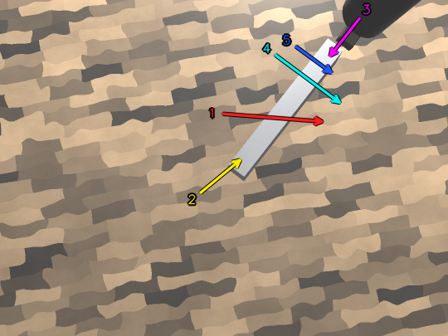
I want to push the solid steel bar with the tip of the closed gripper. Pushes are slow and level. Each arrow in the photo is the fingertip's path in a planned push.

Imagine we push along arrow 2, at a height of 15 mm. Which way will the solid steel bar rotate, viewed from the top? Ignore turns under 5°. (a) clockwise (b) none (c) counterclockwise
b
